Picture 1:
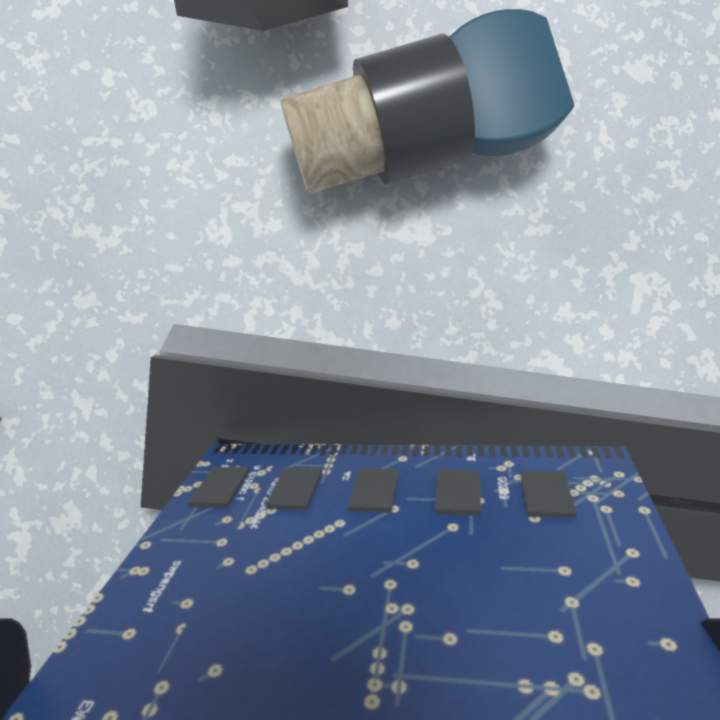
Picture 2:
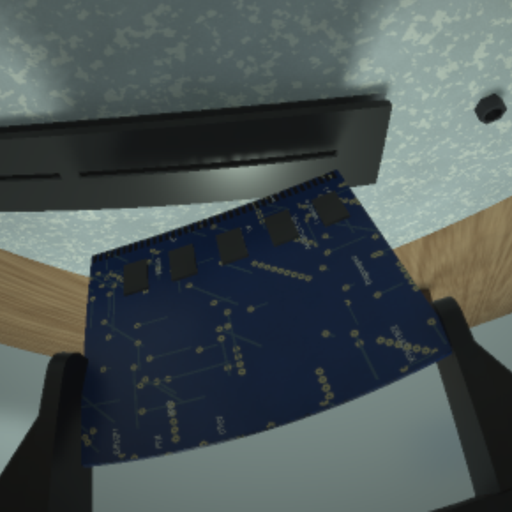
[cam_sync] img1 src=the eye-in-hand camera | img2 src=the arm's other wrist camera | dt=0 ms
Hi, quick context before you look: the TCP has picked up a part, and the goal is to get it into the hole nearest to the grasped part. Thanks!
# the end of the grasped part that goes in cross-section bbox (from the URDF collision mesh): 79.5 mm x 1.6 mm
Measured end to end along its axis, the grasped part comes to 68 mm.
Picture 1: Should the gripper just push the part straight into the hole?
Not yet. Swing the part's tail end 11° right and 10° closer to the camera, pivoting on its leading end. Twist it 12° clockwise, as seen from its tail end. Move the part 0.002 m left and 0.009 m farther from the camera. Then guide it straight in.

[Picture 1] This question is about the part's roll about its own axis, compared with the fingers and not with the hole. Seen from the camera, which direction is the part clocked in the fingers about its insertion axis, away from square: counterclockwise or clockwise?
counterclockwise

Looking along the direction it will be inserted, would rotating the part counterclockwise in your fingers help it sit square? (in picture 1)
No

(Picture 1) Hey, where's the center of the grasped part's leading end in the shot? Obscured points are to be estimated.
(405,448)

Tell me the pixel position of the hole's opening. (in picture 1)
(398,468)

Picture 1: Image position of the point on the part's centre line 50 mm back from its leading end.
(364,679)

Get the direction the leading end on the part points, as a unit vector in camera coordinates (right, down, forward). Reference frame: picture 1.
[0.17, -0.39, 0.91]

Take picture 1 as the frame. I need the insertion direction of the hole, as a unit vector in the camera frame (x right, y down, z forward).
[0.01, -0.18, 0.98]

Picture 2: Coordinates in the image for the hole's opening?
(205,166)

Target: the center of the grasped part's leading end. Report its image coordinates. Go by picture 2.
(212,217)

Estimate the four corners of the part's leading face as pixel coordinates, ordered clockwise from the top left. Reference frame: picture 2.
(96,253), (331,170), (332,174), (99,257)

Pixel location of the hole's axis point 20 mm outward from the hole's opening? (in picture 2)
(206,220)

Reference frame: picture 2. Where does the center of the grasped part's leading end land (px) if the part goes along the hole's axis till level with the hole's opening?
(210,186)

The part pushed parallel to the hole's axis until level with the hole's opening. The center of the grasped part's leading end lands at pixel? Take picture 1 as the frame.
(401,428)

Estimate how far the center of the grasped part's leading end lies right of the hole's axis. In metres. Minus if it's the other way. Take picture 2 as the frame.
0.002

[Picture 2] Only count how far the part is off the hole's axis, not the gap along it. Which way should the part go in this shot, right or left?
It should go left.
